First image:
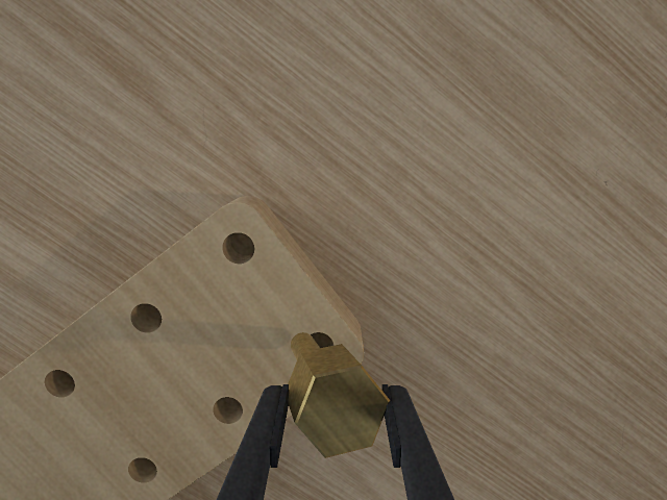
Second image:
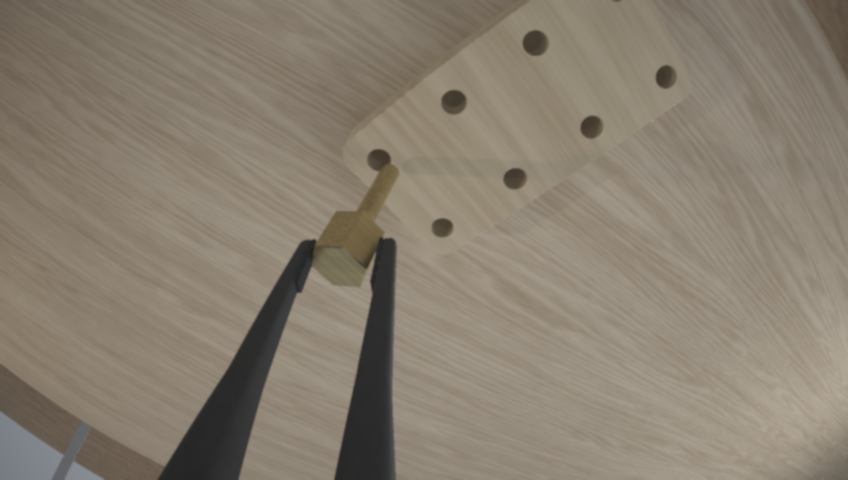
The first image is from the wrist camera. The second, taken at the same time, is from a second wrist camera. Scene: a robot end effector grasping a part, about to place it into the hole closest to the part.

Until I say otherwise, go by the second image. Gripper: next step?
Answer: Swing the part's tail end 9 deg right and 13 deg toward the camera, pivoting on its tip. Move the part 5.8 mm left and 1.3 mm toward the camera. Then guide it straight in.
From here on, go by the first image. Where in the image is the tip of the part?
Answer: [302, 344]
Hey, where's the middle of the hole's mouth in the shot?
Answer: [318, 346]
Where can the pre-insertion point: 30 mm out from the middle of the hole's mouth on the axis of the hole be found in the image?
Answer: [314, 392]
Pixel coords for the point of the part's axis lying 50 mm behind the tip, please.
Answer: [337, 401]
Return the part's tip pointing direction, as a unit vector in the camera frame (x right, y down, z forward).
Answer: [-0.22, -0.06, 0.97]
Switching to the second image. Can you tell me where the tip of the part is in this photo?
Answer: [390, 171]
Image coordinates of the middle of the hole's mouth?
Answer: [378, 160]
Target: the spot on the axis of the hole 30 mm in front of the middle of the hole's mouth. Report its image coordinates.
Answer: [368, 192]
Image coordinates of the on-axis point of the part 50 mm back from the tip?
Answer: [344, 255]
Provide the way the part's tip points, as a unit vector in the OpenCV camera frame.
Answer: [0.25, -0.66, 0.71]
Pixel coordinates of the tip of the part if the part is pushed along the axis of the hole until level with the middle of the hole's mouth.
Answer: [391, 166]
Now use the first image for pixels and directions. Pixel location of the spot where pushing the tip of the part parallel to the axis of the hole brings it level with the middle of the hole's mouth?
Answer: [303, 338]
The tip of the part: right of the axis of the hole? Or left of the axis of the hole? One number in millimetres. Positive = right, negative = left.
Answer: -5.4
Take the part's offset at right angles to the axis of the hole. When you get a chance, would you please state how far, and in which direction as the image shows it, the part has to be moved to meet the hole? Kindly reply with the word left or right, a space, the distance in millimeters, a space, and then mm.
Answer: right 5.4 mm
